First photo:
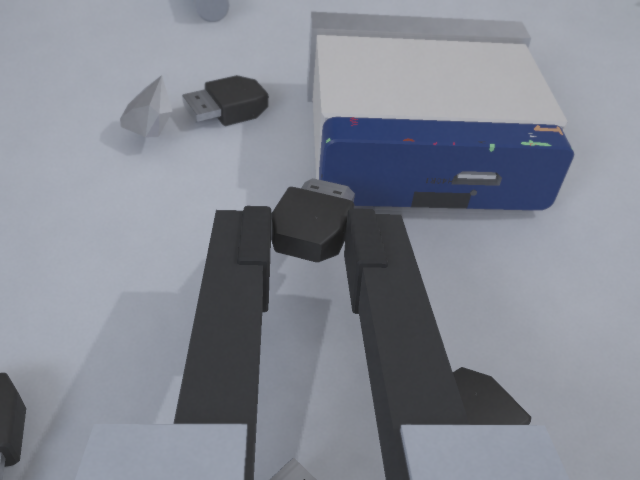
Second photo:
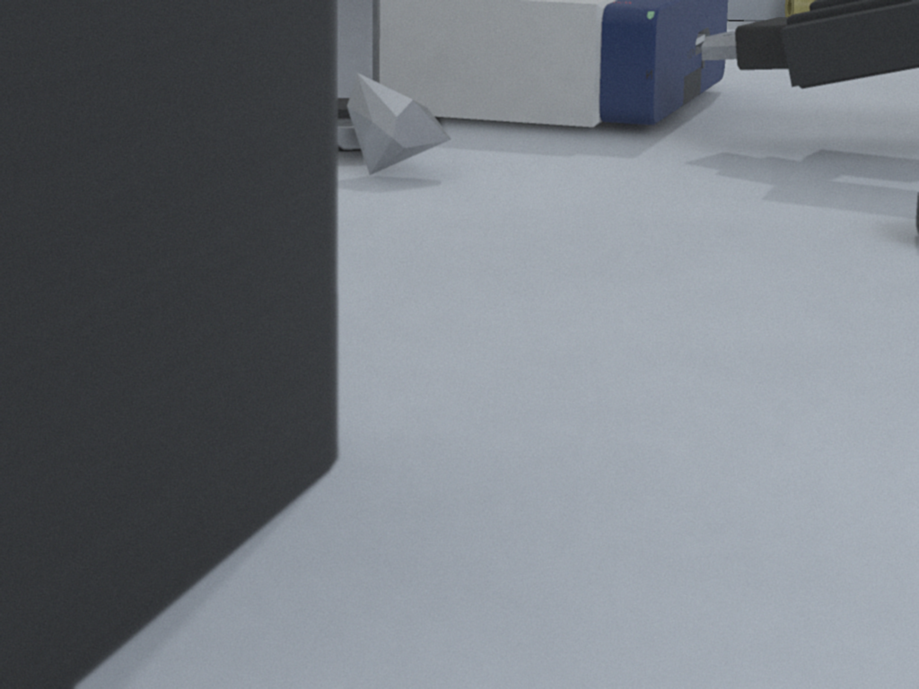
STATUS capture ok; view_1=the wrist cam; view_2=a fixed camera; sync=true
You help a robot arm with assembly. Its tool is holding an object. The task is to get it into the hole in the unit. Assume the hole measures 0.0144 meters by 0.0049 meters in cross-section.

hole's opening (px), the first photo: (477, 178)
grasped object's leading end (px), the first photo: (329, 188)
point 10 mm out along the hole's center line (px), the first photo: (485, 200)
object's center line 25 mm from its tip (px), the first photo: (300, 241)
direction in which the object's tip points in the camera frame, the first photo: [0.29, -0.57, 0.77]
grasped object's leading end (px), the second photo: (718, 45)
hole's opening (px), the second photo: (703, 40)
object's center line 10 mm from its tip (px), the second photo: (761, 43)
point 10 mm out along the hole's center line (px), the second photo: (747, 42)
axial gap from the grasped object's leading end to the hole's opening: 12.9 mm
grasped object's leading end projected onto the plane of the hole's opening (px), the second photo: (656, 41)
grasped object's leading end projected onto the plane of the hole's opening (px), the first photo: (327, 159)
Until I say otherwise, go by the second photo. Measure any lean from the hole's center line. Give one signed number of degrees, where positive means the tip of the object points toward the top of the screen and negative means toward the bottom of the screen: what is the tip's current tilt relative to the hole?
-4
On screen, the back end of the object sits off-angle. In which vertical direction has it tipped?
Up
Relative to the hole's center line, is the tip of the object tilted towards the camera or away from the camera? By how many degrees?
away, 20°
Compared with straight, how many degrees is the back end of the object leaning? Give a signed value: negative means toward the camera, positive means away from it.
-20°
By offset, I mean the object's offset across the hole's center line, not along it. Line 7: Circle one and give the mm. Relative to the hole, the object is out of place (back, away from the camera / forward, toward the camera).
Forward, toward the camera, 44.8 mm
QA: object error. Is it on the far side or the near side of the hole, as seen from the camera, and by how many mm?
Near side, 44.8 mm
